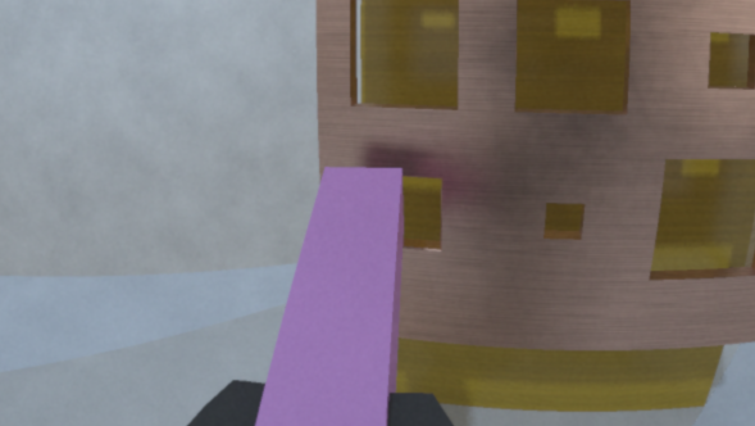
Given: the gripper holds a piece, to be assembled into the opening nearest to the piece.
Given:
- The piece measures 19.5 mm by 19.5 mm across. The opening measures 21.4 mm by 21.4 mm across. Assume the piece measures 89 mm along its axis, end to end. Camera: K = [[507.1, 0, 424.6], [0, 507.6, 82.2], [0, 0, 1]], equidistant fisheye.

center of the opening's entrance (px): (403, 212)
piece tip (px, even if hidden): (365, 197)
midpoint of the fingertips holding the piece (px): (333, 398)
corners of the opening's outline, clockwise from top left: (366, 174), (441, 179), (440, 250), (368, 243)
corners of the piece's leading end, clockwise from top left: (327, 167), (400, 168), (402, 224), (334, 223)
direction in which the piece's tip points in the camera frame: [0.00, -0.42, 0.91]
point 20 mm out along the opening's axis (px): (384, 240)
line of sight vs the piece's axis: 38 degrees
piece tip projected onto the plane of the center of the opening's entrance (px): (377, 185)
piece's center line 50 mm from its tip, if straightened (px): (280, 285)
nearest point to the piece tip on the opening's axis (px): (393, 226)
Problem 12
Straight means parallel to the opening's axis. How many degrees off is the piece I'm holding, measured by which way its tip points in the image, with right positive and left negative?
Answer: -10°
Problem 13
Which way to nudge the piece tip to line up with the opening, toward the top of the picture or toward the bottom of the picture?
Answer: down
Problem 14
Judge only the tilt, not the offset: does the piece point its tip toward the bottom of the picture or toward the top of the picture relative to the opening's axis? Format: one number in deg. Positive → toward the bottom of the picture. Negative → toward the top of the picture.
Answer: -19
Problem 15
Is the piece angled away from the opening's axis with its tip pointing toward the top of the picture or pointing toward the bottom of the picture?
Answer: up
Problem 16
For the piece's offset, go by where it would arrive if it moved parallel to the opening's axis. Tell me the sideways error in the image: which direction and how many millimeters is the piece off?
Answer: Left, 7 mm
